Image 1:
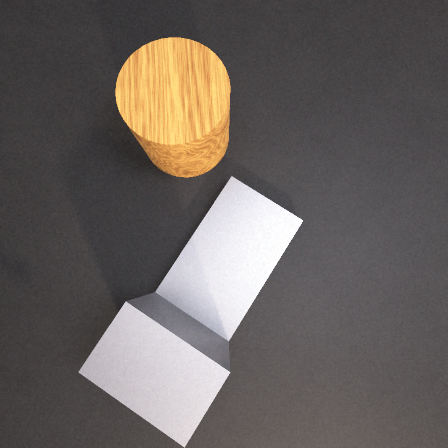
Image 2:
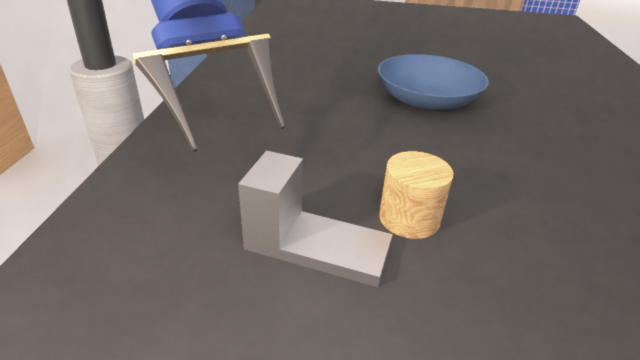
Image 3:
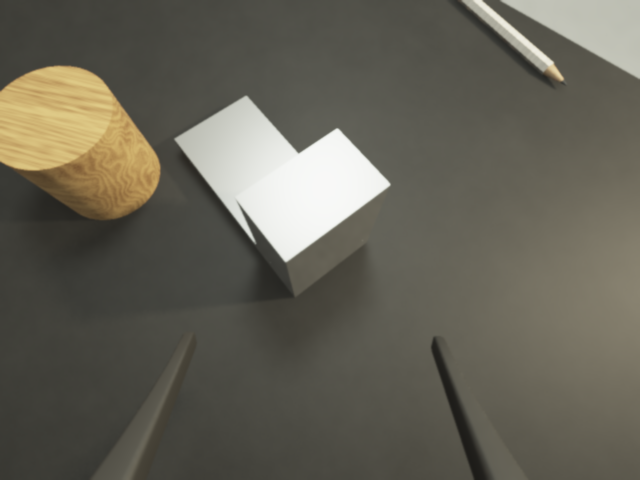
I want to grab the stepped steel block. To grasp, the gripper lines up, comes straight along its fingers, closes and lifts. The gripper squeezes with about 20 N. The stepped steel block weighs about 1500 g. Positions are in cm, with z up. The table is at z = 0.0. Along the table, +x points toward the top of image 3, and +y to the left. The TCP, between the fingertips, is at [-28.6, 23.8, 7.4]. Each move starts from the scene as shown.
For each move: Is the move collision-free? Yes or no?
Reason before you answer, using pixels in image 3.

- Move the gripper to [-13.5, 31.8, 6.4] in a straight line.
Path of the gripper's tip: [314, 340] to [158, 37]
Height above the table: 7.4 cm to 6.4 cm
After 5.7 cm, a finger hits the stepped steel block at [353, 210].
Answer: No

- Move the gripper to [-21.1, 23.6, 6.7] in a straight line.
Path of the gripper's tip: [314, 340] to [319, 166]
Height above the table: 7.4 cm to 6.7 cm
Nothing is in the way.
Answer: Yes

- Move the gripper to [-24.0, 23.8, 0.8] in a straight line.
Path of the gripper's tip: [314, 340] to [313, 264]
Height above the table: 7.4 cm to 0.8 cm
Nothing is in the way.
Answer: Yes

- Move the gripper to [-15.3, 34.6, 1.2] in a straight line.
Path of the gripper's tip: [314, 340] to [142, 129]
Height above the table: 7.4 cm to 1.2 cm
After 6.0 cm, a finger hits the stepped steel block at [330, 240].
Answer: No

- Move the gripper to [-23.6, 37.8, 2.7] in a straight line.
Path of the gripper's tip: [314, 340] to [41, 246]
Height above the table: 7.4 cm to 2.7 cm
Nothing is in the way.
Answer: Yes
